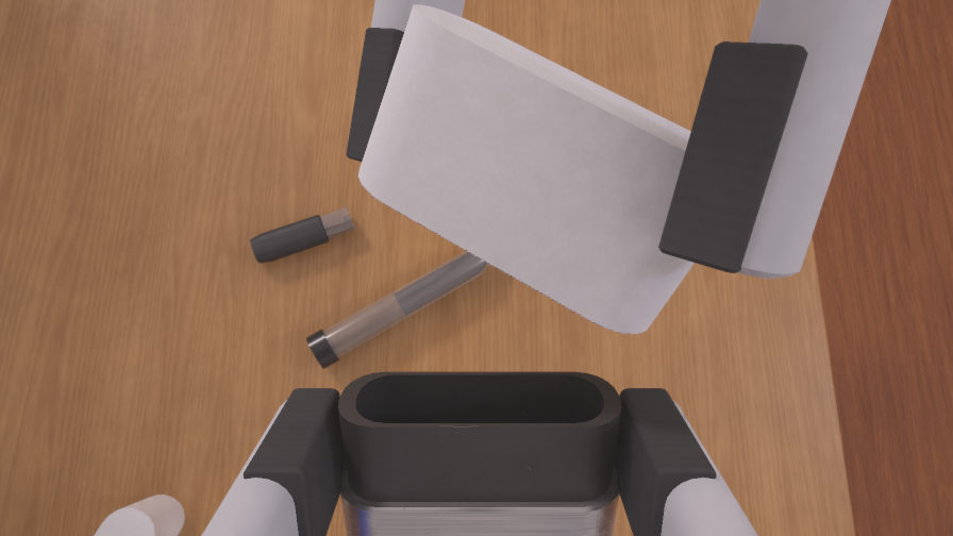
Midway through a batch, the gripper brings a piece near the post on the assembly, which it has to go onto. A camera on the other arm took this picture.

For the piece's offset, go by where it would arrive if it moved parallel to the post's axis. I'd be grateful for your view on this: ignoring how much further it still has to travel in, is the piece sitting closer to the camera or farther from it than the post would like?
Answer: farther
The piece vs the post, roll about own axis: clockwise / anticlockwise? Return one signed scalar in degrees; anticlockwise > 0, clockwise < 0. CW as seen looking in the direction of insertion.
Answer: -20
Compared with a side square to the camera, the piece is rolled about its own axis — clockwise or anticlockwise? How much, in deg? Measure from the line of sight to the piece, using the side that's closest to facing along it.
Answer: Clockwise, 7 degrees
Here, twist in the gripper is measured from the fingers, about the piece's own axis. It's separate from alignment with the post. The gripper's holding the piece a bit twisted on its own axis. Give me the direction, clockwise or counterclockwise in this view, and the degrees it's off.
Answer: Counterclockwise, 27°
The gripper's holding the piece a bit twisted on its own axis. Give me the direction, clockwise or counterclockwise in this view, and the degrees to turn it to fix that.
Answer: Clockwise, 27°
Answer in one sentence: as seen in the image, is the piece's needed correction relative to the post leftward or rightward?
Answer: Its needed correction is leftward.
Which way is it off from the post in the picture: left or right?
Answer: Right
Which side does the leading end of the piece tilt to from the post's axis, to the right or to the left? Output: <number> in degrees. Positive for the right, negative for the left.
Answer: -23
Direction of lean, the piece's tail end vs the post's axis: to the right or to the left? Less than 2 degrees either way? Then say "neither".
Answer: Right
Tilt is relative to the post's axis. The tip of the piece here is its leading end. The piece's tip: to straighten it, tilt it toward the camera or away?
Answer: Toward, by 4°.
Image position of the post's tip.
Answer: (479, 397)
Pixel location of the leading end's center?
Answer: (503, 241)
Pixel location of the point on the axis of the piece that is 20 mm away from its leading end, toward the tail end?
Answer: (549, 148)
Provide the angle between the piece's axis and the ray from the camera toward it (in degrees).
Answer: 65 degrees
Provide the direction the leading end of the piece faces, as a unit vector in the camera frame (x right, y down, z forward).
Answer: [-0.39, 0.80, 0.46]
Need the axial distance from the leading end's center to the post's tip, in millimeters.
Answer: 30.6 mm
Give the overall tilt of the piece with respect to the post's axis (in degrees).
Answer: 23 degrees
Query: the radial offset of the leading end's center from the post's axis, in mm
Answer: 9.5 mm
